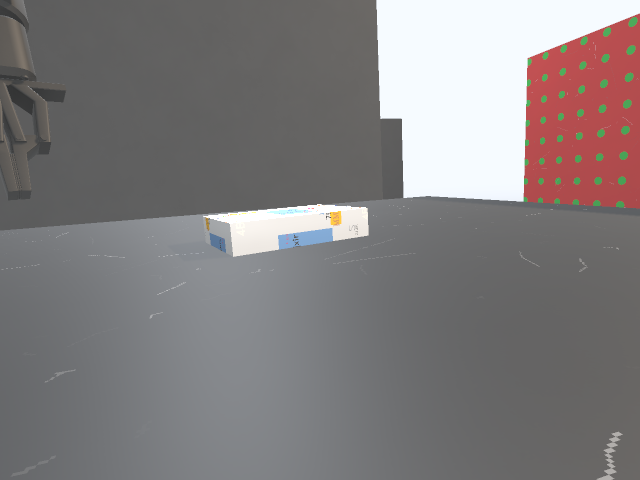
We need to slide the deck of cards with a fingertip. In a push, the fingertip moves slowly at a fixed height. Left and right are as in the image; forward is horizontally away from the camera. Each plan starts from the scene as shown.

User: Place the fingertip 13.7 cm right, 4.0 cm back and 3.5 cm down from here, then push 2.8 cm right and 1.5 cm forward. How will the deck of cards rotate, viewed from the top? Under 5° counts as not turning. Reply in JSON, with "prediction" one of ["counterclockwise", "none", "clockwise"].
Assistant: {"prediction": "none"}

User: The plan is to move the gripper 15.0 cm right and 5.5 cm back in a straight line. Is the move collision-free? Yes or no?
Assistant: Yes

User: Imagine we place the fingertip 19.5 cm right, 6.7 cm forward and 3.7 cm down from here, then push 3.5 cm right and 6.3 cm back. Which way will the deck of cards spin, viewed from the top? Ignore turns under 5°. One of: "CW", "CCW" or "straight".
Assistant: CW
